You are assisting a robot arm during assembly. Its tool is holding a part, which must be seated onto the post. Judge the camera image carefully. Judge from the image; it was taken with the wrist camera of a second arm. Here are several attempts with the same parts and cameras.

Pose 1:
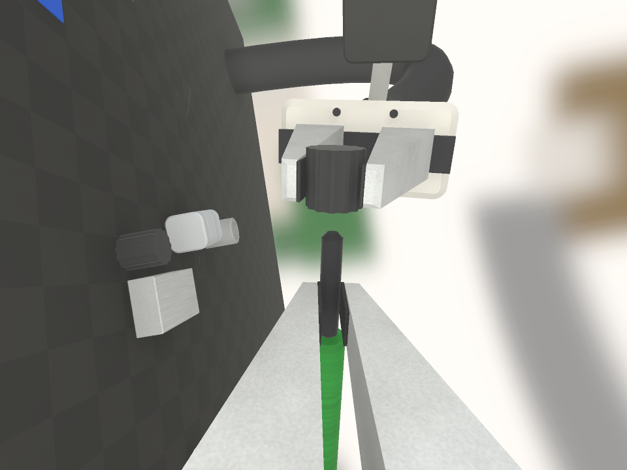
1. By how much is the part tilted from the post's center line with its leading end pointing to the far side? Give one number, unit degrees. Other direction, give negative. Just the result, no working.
0
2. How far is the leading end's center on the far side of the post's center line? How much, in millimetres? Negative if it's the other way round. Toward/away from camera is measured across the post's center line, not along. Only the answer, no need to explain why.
+0.1
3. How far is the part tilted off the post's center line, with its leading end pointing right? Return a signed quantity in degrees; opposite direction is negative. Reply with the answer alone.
0
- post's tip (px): x=332, y=232

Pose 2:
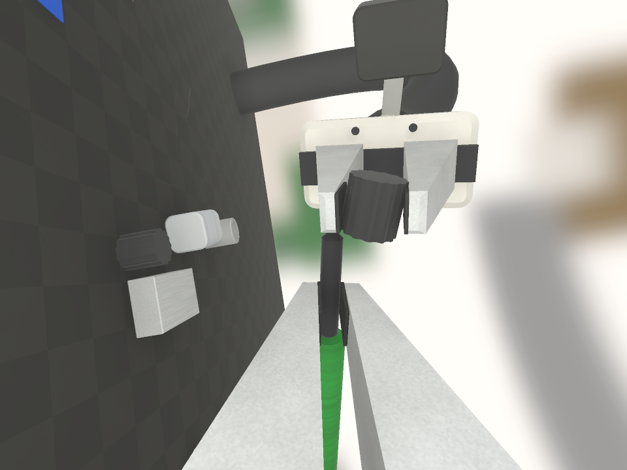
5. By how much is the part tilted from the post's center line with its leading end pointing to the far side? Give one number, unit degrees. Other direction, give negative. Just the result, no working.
+1
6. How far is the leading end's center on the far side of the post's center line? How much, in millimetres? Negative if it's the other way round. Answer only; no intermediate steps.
-0.6
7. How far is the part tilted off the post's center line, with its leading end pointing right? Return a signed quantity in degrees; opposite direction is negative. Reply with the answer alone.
-6
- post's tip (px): x=332, y=232
